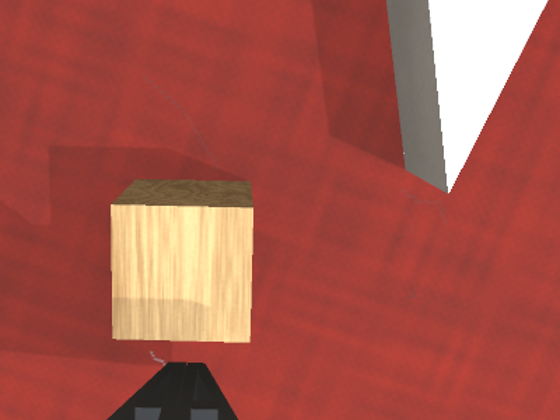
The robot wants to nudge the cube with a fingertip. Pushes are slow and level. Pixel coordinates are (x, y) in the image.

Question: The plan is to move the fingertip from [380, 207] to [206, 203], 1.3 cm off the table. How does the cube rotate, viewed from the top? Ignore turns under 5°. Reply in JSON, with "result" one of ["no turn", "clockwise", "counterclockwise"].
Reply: {"result": "counterclockwise"}
